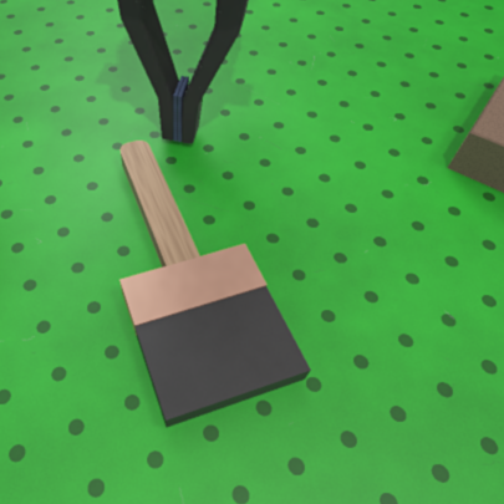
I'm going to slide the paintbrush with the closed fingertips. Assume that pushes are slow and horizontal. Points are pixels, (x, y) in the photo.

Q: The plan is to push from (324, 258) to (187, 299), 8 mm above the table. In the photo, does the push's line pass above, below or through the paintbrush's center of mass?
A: Below it

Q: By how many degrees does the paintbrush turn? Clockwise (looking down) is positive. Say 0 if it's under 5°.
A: 25
